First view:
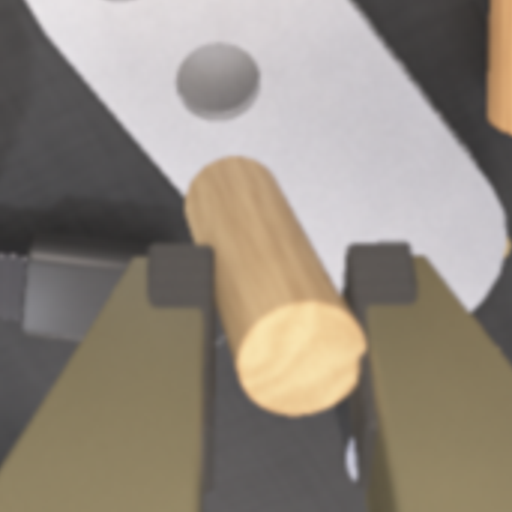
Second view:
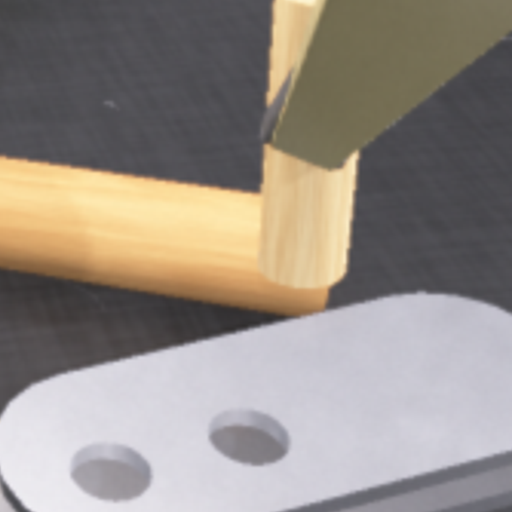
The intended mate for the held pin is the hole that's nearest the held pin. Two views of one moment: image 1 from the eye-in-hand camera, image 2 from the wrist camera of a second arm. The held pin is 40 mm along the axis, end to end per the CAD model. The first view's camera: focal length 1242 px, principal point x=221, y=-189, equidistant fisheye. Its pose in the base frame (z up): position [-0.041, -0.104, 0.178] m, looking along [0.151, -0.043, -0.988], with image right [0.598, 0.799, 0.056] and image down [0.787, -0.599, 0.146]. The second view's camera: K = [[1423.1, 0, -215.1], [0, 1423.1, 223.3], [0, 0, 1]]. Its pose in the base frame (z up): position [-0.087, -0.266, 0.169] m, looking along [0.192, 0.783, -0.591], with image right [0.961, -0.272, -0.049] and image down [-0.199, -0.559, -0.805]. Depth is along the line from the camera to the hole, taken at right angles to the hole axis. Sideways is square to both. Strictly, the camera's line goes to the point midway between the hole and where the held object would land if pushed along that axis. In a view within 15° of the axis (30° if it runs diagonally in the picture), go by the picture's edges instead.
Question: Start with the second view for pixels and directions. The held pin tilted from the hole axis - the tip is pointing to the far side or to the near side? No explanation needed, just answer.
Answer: near side
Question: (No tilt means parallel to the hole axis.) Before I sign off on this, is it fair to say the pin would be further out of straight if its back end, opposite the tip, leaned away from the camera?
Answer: Yes
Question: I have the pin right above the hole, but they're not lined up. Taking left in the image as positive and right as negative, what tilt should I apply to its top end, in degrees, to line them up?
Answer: -6°
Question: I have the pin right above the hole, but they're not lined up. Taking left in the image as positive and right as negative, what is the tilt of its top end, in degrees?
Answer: 6°
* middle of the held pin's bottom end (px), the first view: x=233, y=200
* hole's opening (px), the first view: x=218, y=82
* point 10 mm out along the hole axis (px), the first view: x=222, y=109
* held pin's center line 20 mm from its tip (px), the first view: x=262, y=269
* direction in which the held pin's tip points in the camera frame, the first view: [-0.14, -0.05, 0.99]
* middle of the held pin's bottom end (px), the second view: x=300, y=265
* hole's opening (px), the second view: x=248, y=436
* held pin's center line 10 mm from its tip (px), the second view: x=306, y=202
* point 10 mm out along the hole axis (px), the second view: x=258, y=387
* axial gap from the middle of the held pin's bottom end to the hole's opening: 33.2 mm
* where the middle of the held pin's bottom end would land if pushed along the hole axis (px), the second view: x=264, y=440
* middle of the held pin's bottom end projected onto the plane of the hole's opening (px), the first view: x=217, y=97
